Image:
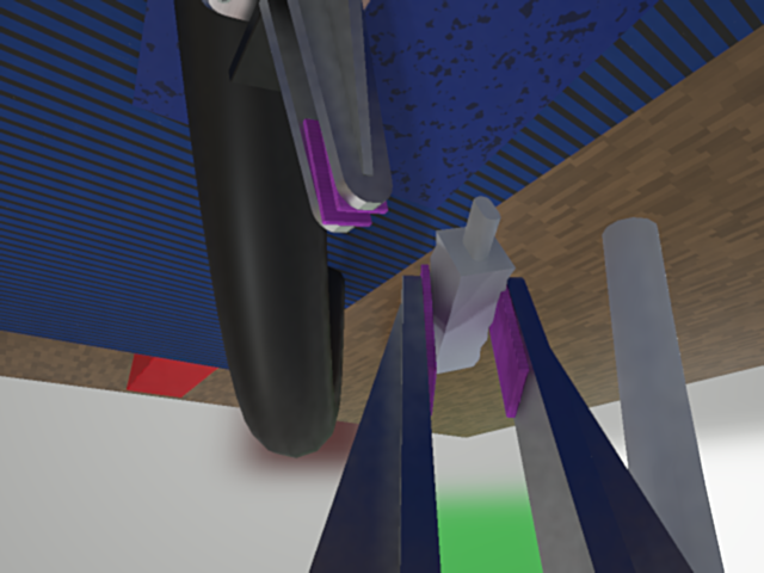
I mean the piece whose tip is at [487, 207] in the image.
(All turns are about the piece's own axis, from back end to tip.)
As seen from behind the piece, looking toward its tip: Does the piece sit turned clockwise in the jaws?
Yes
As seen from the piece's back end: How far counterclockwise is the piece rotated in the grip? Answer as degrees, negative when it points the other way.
-18
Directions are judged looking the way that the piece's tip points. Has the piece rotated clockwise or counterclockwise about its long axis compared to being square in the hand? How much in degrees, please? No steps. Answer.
Clockwise, 18 degrees
